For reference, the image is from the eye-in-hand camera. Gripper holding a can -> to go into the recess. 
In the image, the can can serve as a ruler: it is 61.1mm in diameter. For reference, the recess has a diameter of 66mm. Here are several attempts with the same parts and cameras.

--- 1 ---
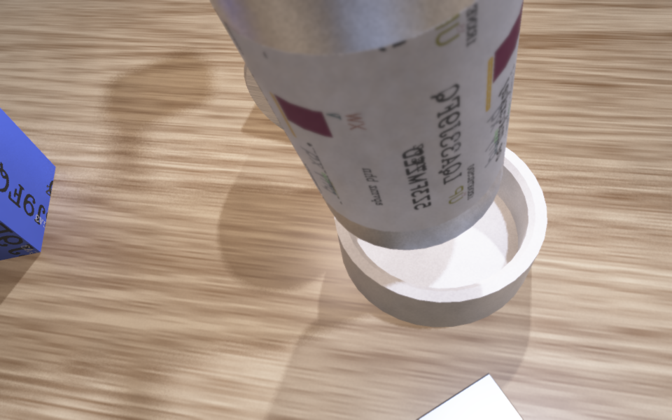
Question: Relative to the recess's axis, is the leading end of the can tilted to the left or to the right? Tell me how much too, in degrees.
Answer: 6 degrees right

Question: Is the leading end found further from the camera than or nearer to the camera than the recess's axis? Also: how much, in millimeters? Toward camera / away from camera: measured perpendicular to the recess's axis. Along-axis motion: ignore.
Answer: 0.1 mm further
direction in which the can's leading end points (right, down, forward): [0.23, 0.42, 0.88]

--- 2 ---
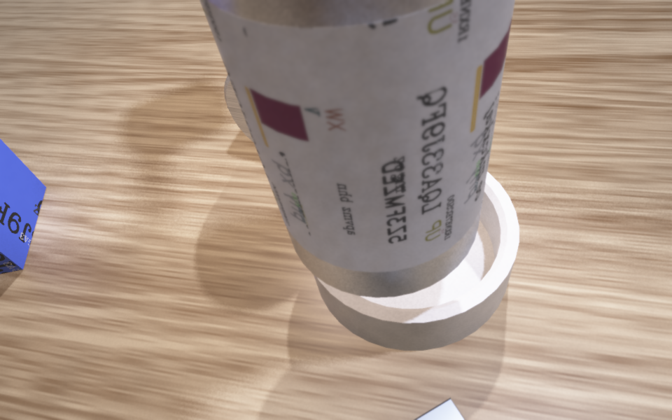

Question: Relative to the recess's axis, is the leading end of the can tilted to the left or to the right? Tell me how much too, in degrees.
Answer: 0 degrees

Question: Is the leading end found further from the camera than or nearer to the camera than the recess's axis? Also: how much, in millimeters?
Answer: 9.5 mm nearer
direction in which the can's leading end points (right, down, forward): [0.14, 0.59, 0.79]

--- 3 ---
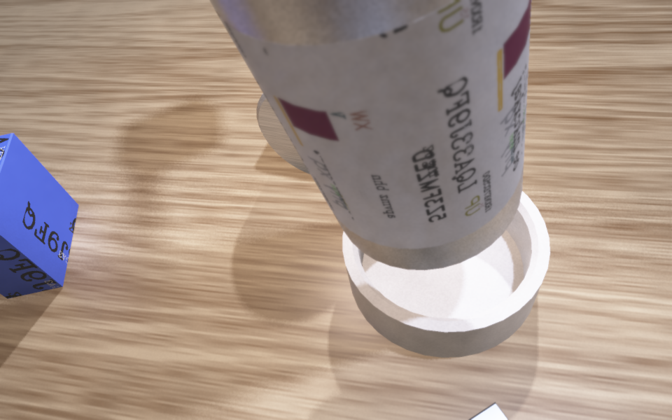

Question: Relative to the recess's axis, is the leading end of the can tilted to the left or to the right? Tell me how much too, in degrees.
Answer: 8 degrees right

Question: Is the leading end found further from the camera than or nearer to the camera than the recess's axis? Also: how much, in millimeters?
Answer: 2.7 mm nearer
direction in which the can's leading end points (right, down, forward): [0.28, 0.50, 0.82]

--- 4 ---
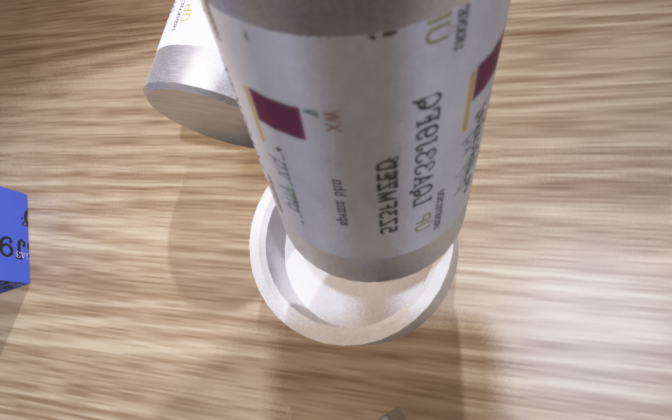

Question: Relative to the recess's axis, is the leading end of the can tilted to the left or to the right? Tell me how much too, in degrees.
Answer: 10 degrees left

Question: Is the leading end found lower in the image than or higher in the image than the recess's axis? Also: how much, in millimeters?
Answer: 7.9 mm higher
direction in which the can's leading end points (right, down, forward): [0.10, 0.54, 0.84]

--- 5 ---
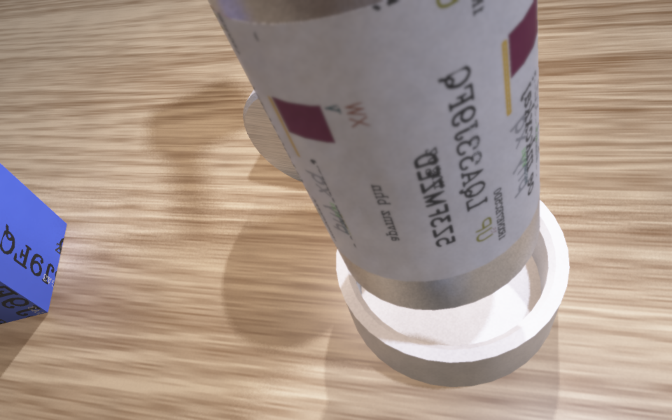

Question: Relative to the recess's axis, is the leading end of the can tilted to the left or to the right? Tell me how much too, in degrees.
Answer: 7 degrees right

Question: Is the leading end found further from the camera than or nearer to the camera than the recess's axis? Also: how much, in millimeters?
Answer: 2.3 mm nearer
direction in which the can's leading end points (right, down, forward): [0.30, 0.63, 0.72]

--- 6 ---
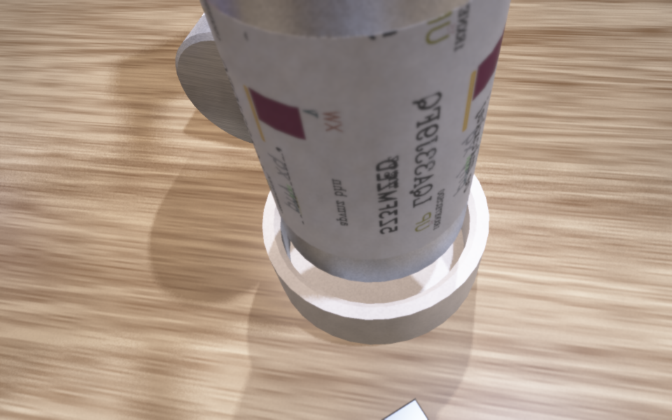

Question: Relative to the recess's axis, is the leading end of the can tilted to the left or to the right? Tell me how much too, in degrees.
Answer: 0 degrees

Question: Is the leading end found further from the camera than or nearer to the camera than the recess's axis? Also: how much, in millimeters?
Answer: 0.0 mm
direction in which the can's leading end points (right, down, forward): [0.10, 0.54, 0.84]

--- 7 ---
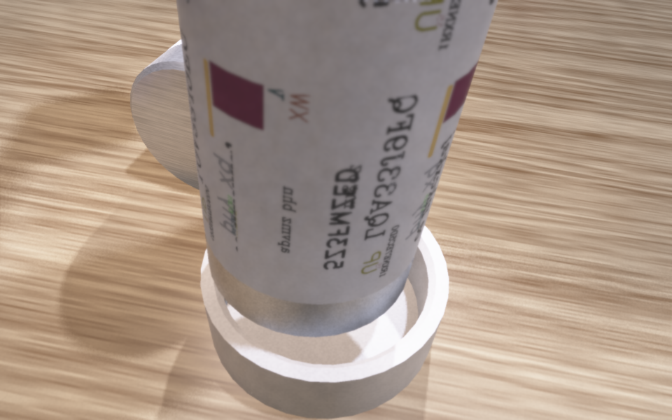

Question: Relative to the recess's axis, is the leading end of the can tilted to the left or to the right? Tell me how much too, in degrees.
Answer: 2 degrees left
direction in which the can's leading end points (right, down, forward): [-0.10, 0.71, 0.70]

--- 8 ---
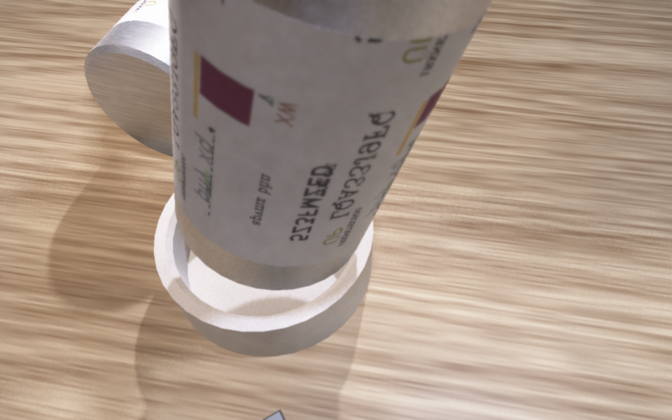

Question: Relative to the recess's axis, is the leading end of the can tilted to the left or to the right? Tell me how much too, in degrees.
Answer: 15 degrees left

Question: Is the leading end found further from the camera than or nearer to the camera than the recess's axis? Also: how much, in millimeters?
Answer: 4.1 mm nearer
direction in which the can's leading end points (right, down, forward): [-0.24, 0.56, 0.80]
